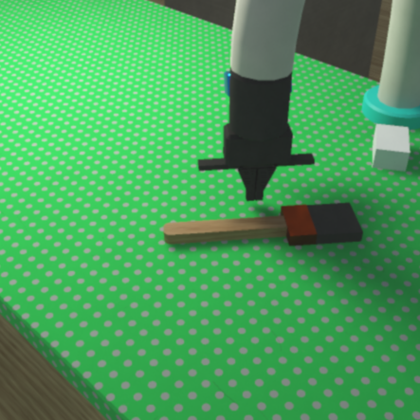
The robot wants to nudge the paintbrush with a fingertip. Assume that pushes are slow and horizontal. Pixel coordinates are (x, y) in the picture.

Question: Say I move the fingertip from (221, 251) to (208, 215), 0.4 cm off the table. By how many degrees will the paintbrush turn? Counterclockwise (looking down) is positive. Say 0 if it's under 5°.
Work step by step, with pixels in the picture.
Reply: In the picture, it goes mostly up.
The center of mass is at (281, 226).
The push's line passes left of the center of mass.
Pushing up, left of the center of mass, turns it clockwise.
Answer: -22
